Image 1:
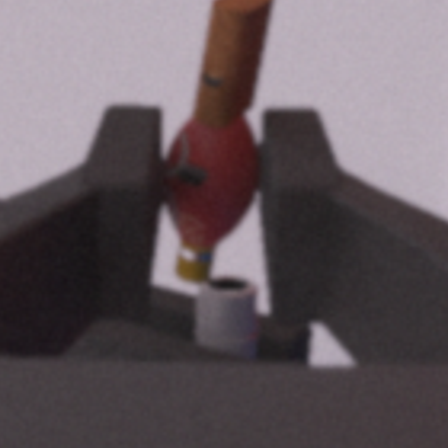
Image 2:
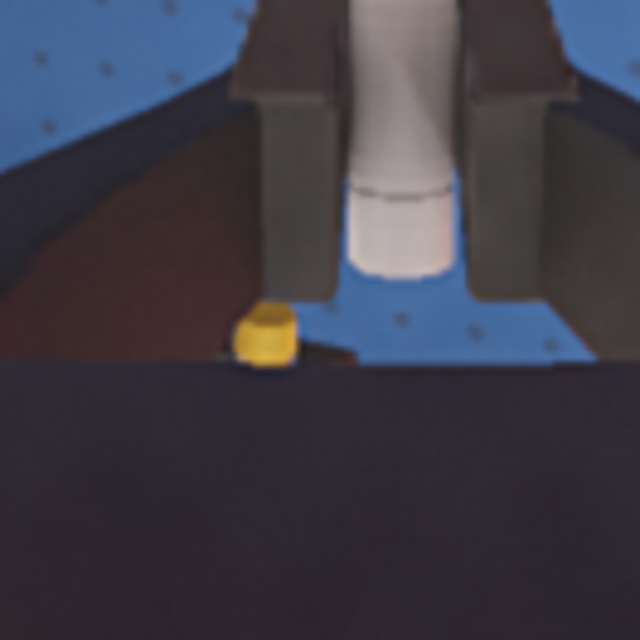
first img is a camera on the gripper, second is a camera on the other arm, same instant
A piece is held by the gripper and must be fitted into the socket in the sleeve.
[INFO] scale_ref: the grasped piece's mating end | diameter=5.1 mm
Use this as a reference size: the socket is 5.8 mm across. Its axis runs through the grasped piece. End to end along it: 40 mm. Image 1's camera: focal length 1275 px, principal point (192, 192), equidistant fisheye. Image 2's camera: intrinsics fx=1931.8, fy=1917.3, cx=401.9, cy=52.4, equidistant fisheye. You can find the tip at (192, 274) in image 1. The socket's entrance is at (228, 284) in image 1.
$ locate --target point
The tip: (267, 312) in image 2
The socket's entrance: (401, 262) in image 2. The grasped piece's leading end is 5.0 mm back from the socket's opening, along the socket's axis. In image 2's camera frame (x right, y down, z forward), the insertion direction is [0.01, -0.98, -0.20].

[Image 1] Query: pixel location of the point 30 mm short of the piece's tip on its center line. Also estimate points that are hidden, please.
(231, 69)

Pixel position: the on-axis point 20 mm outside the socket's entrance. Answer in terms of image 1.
(231, 149)

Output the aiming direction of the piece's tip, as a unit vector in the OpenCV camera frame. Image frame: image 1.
[-0.16, 0.88, 0.44]

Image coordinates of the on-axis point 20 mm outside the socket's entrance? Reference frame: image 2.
(400, 476)

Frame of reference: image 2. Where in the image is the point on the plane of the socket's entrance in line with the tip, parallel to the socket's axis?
(266, 258)

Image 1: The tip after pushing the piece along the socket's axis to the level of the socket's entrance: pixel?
(192, 309)

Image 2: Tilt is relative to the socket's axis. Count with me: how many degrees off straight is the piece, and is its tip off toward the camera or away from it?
13 degrees, toward the camera.

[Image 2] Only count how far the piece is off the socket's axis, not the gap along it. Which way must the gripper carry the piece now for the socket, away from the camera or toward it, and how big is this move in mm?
Toward the camera, 1.1 mm.

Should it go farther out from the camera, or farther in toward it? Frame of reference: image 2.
Farther in toward the camera, 1.1 mm.

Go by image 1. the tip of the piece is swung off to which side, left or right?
left

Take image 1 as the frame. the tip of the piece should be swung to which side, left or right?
right

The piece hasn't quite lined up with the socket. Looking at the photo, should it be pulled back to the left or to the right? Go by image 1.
It should be pulled back to the right.

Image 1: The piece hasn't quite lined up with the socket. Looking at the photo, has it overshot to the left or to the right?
It has overshot to the left.
